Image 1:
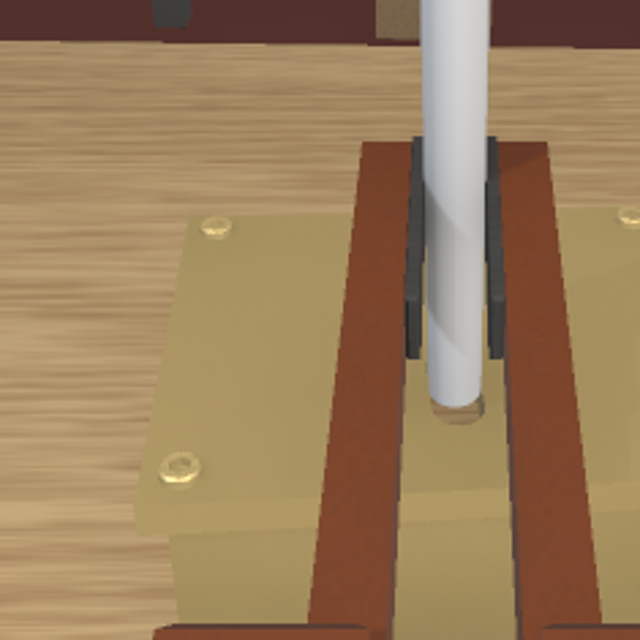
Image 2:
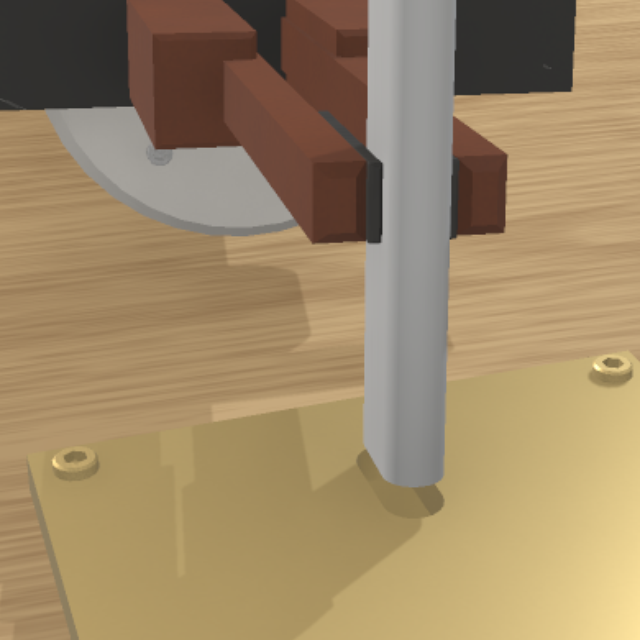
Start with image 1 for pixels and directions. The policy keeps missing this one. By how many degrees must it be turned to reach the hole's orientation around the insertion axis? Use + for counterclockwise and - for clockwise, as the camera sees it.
6°
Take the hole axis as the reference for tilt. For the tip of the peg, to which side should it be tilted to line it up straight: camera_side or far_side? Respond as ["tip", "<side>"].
["tip", "camera_side"]
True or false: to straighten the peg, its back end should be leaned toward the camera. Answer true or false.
false
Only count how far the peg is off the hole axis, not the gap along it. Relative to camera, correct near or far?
Near
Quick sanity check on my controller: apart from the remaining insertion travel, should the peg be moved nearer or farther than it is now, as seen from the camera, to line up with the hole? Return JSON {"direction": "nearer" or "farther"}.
{"direction": "nearer"}
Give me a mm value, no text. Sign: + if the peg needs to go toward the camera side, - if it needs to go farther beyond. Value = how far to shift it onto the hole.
0.8
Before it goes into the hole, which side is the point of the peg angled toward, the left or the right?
It's angled toward the right.
